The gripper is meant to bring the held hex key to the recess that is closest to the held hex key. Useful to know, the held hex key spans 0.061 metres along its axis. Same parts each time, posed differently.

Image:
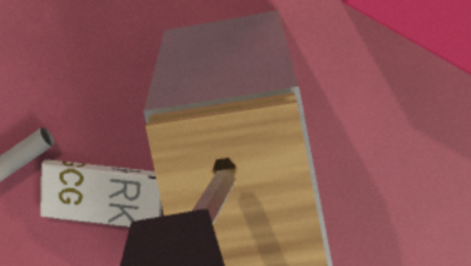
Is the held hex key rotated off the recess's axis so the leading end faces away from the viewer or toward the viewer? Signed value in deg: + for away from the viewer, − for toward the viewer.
4
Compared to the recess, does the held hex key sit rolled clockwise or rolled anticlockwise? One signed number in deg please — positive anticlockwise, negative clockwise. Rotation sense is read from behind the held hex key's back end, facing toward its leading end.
0
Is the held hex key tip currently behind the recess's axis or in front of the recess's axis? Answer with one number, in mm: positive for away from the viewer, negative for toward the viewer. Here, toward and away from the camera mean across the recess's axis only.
-2
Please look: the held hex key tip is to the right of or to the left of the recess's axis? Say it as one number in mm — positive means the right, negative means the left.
0
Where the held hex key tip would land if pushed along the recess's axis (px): [225, 160]
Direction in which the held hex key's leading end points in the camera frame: [0.30, -0.03, 0.95]

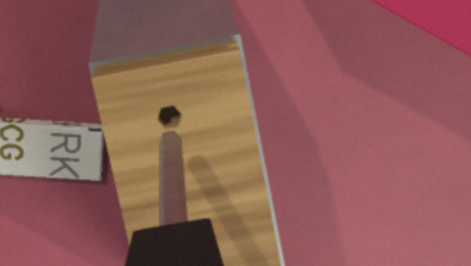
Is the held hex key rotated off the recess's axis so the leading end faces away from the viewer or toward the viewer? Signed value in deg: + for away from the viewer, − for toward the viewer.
0
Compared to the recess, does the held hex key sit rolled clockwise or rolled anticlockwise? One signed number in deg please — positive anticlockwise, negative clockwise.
0
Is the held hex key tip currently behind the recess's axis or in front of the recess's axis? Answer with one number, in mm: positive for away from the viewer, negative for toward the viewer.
0
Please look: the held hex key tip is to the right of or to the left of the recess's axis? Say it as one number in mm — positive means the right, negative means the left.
0
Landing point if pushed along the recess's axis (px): [169, 117]
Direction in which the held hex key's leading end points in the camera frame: [0.05, -0.18, 0.98]

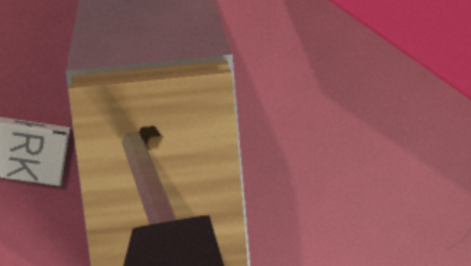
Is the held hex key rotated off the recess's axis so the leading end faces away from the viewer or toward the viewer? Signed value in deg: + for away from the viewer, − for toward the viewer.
1
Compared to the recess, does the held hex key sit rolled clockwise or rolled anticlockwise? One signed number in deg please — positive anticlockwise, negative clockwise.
-6
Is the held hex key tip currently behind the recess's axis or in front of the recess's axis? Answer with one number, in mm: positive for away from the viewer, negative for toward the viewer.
0
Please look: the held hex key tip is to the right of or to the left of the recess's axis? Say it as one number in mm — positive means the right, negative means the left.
-3
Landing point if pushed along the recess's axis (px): [132, 140]
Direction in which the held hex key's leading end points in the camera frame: [-0.13, -0.17, 0.98]

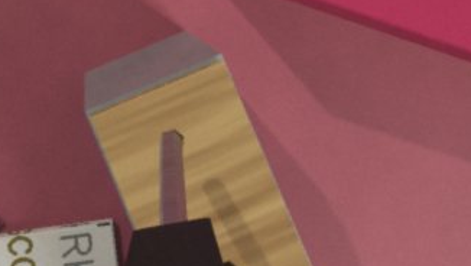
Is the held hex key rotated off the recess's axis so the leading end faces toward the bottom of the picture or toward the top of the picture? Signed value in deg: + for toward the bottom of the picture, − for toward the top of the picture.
-15
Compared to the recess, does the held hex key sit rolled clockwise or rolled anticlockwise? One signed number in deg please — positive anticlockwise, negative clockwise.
-7
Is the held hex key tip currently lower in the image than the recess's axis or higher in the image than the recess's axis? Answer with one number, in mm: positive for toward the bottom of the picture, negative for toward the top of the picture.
-3
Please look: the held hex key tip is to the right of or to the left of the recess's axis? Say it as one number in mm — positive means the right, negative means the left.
-2
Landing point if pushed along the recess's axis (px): [164, 129]
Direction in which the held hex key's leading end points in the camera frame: [0.05, -0.18, 0.98]

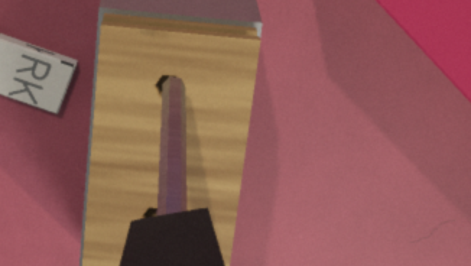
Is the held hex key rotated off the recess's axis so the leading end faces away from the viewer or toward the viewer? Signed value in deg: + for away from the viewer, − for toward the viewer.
-8
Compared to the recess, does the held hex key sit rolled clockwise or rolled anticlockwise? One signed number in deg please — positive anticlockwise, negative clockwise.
-2
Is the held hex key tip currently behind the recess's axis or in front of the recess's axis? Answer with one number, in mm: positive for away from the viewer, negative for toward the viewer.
-3
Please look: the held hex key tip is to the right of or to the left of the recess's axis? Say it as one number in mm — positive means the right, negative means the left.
1
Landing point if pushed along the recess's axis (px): [173, 71]
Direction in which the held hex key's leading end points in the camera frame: [0.08, -0.40, 0.91]

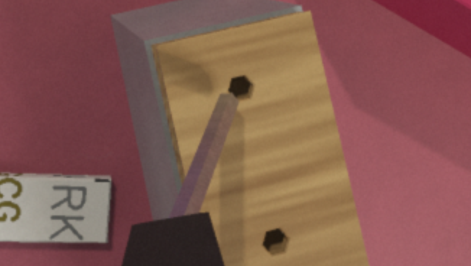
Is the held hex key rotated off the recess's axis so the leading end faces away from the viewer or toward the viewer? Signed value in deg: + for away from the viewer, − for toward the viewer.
17
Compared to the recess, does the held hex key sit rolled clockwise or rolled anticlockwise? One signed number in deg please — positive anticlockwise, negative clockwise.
0
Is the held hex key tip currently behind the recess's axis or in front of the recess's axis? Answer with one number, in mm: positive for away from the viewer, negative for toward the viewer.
-2
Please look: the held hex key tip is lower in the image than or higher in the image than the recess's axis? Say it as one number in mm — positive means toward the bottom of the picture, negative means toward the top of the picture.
3
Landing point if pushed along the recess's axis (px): [224, 100]
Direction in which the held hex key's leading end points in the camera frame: [0.32, -0.35, 0.88]

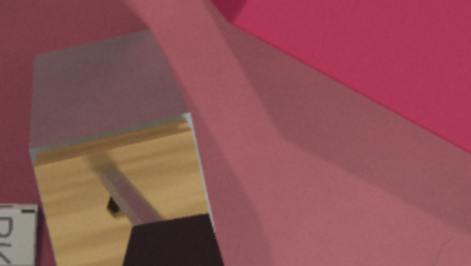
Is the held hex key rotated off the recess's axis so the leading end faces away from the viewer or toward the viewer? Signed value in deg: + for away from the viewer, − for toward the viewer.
4
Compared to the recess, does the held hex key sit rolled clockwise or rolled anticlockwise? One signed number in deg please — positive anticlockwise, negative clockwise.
13
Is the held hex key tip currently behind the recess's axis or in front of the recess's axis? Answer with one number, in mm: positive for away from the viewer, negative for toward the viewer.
-6
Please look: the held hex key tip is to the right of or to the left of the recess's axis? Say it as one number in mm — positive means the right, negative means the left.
-1
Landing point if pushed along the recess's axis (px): [110, 175]
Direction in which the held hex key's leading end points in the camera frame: [-0.23, -0.02, 0.97]

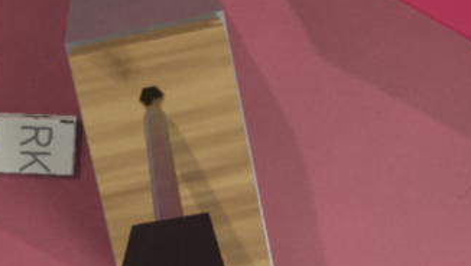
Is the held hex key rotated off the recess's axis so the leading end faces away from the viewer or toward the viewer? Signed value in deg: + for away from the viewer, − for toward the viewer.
-6
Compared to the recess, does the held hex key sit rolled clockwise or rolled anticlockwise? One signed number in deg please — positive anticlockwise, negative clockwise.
3
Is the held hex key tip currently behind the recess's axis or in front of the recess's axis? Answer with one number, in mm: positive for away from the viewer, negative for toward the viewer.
1
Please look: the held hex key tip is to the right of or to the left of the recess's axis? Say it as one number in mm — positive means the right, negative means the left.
0
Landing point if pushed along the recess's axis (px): [152, 104]
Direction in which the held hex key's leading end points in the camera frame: [-0.02, -0.27, 0.96]
